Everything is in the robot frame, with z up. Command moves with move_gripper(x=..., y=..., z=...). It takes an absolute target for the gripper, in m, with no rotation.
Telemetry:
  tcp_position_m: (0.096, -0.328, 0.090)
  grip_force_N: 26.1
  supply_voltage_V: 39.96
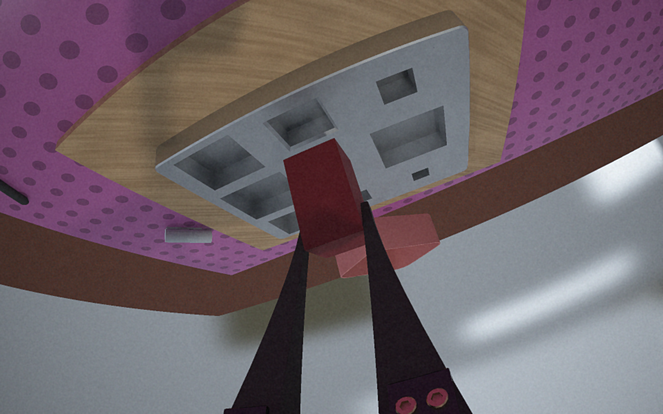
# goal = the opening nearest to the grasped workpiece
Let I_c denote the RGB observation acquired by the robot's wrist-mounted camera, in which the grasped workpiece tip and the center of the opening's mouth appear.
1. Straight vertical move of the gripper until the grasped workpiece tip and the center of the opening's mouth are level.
move_gripper(x=0.096, y=-0.328, z=0.061)
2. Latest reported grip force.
26.1 N
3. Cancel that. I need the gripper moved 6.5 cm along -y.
move_gripper(x=0.096, y=-0.393, z=0.090)
